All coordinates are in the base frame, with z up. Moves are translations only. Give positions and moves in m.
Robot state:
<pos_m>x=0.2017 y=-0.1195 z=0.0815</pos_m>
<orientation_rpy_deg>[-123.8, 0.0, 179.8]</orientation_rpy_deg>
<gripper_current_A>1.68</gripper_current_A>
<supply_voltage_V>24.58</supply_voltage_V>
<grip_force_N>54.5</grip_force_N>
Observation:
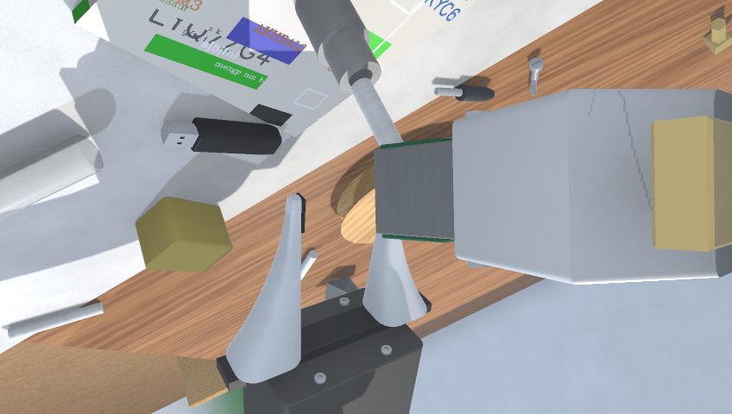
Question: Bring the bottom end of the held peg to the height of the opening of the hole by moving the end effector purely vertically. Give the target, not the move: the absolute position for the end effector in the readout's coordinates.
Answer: x=0.2017 y=-0.1195 z=0.0794
